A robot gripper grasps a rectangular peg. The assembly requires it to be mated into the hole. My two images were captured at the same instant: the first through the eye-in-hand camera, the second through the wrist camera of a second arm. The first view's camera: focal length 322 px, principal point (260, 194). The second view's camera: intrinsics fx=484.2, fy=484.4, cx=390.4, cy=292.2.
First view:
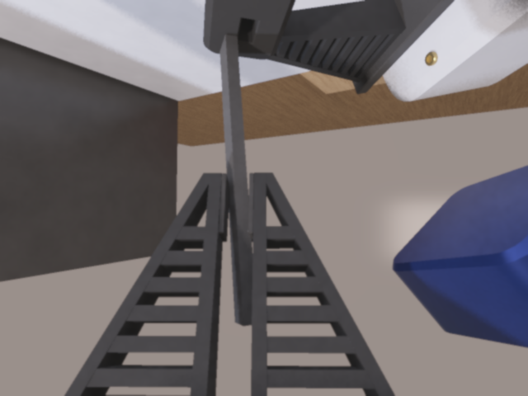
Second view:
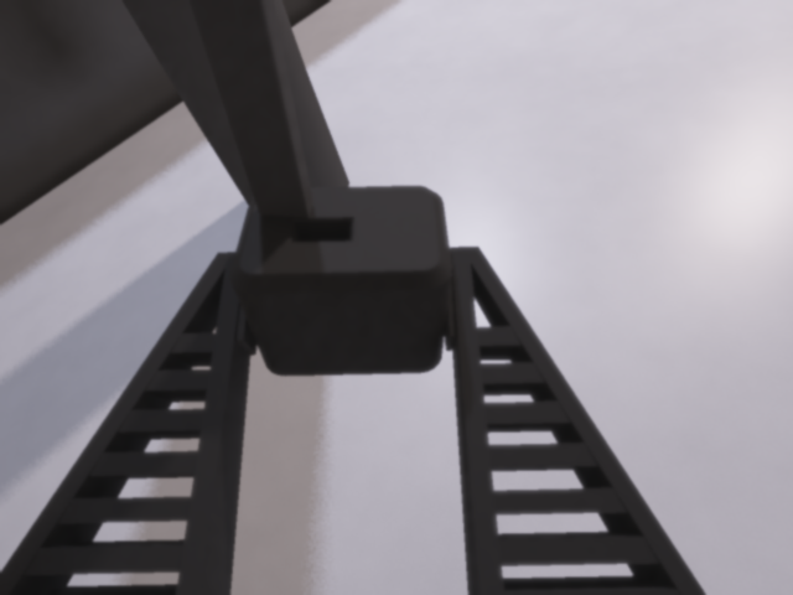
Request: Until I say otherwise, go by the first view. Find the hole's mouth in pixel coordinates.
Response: (247, 31)
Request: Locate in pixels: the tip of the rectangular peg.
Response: (228, 44)
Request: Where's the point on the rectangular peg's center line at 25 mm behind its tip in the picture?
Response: (233, 125)
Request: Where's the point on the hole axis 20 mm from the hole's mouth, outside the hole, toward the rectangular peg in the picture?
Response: (246, 97)
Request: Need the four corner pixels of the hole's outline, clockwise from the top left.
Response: (241, 18), (258, 21), (252, 43), (237, 41)
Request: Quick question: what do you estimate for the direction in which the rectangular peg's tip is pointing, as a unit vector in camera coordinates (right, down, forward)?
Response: [-0.08, -0.97, 0.23]
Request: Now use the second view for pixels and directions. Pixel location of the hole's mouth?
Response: (321, 229)
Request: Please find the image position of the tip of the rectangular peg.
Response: (286, 208)
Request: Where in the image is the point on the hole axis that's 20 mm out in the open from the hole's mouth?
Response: (298, 97)
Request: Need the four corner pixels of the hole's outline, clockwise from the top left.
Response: (294, 220), (351, 218), (350, 239), (290, 240)
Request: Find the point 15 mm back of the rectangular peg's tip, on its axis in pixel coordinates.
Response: (263, 120)
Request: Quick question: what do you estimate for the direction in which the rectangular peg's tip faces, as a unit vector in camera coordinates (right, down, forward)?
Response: [0.01, 0.58, 0.81]
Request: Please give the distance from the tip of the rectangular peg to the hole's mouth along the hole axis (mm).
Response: 0.3
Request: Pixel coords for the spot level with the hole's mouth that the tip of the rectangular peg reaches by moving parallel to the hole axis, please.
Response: (286, 209)
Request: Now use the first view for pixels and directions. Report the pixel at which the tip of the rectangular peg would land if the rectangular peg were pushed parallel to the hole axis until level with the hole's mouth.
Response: (228, 43)
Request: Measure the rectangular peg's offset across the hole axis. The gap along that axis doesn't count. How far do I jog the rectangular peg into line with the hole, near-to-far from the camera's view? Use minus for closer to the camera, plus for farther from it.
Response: -5.0 mm
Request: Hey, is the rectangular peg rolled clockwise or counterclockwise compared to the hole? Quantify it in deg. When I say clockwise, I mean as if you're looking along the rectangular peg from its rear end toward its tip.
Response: 6.7° clockwise
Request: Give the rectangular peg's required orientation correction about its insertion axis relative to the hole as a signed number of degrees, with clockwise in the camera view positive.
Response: -6.7°
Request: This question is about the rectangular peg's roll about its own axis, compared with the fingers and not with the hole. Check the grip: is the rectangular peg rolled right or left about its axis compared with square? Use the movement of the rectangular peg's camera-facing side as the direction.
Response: right
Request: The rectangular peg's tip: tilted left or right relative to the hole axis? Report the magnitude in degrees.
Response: 4.4° left
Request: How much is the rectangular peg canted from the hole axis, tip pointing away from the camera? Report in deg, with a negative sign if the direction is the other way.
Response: -0.3
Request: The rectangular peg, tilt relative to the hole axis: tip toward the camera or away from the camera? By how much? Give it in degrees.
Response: 0.3° toward
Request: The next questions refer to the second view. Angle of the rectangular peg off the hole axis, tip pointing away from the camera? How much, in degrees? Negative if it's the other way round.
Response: 4.4
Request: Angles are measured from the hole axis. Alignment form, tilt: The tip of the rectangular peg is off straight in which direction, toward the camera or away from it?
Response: The tip is off straight by 4.4° away from the camera.
